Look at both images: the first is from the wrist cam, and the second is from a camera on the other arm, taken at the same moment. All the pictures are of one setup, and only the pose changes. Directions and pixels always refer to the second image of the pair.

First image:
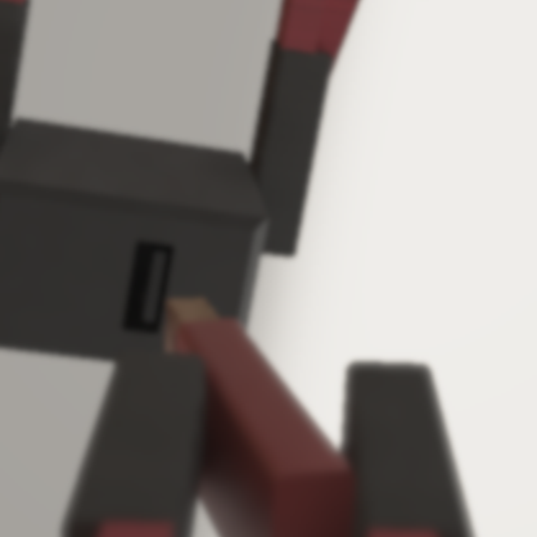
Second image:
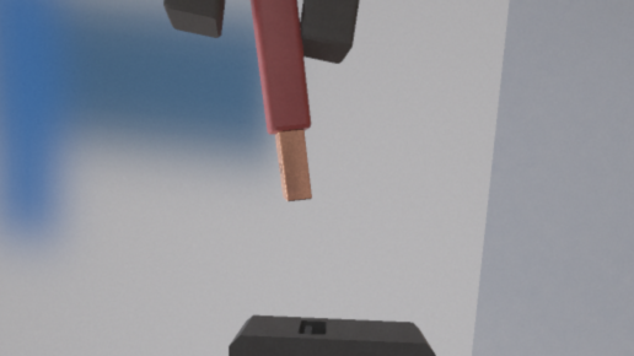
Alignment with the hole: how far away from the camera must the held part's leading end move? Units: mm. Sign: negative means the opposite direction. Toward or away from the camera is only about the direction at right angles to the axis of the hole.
1.0

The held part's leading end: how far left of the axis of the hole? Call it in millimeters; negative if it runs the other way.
3.8

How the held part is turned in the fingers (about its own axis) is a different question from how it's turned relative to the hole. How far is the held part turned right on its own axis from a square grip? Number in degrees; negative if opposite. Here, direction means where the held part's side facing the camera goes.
0.4

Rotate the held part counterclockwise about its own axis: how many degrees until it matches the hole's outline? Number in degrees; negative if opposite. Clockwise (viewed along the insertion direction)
-7.7

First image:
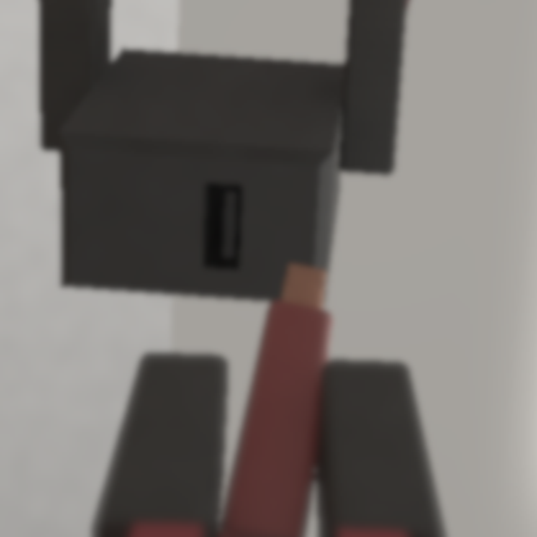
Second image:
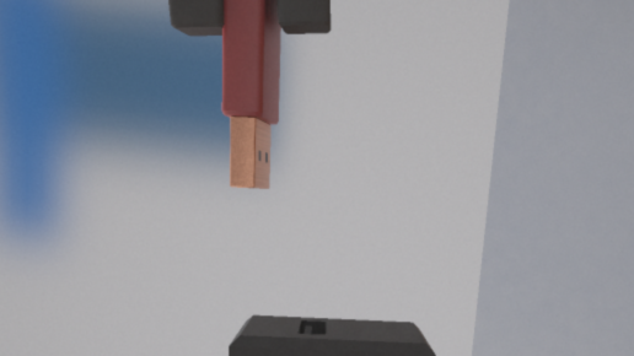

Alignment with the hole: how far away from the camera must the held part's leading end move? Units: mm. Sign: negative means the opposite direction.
0.4

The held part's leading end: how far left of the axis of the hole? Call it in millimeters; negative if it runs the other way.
12.4

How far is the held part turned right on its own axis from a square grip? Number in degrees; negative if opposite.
-7.0

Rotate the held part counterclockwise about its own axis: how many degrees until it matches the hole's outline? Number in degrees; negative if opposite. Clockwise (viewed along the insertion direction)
7.3

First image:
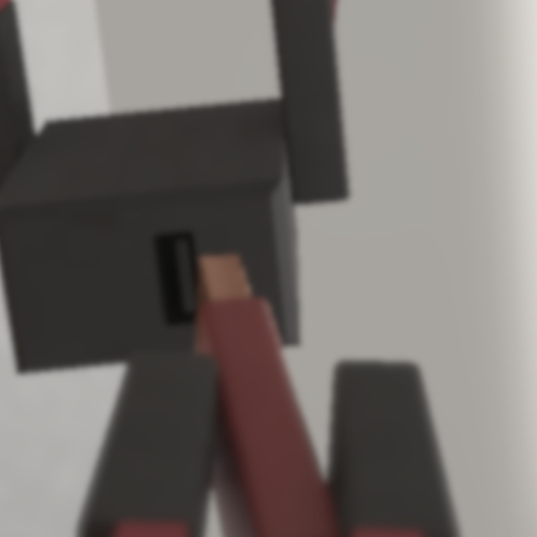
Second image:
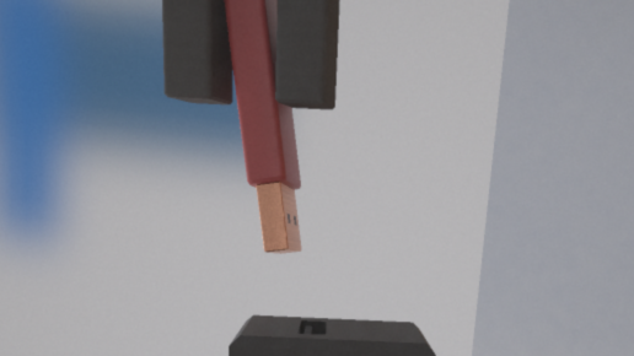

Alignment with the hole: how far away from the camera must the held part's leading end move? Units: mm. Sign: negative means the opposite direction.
2.2

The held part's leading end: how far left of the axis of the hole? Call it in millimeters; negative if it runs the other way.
5.9

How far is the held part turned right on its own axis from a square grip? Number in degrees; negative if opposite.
-0.6

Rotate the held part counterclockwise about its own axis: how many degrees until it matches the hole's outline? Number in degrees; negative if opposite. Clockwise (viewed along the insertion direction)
8.7

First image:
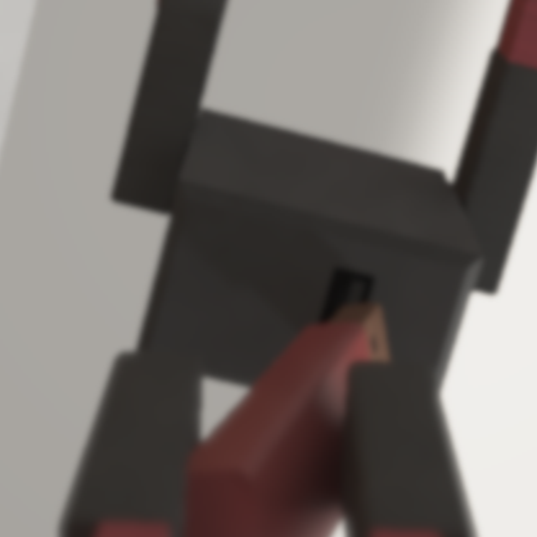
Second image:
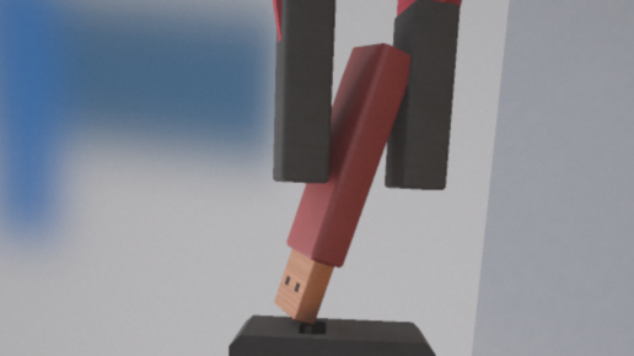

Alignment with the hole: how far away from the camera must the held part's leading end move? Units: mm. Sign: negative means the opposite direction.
-2.5

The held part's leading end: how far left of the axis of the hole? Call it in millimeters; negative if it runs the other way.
3.9

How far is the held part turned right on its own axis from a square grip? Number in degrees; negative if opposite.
13.0

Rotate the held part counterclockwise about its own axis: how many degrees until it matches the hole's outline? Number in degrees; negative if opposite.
-25.3
